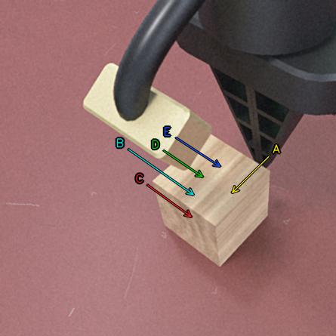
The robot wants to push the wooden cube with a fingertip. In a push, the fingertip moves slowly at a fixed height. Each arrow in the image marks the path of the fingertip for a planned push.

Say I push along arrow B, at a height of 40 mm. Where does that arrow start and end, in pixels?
From (128, 149) to (193, 194)

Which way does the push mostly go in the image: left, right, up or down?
right

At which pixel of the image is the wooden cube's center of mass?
(214, 199)

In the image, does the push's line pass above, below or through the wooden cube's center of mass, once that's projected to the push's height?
Below it

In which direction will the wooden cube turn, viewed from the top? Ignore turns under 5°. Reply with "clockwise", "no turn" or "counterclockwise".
counterclockwise
